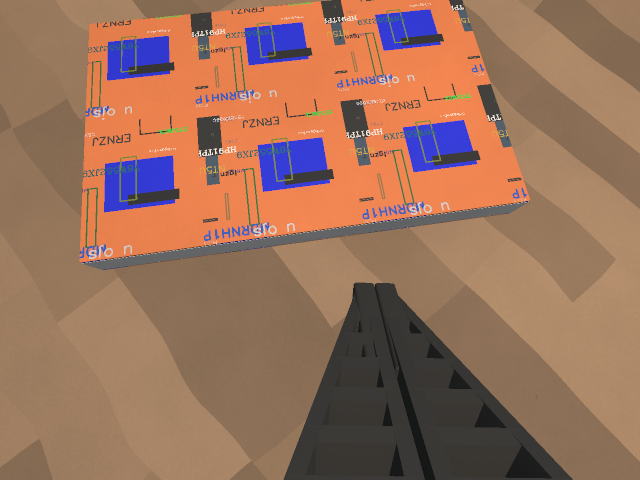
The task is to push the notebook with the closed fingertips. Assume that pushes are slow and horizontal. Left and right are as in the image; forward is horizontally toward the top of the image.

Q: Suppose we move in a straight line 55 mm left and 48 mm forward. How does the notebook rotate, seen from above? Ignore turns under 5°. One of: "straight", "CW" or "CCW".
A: CW
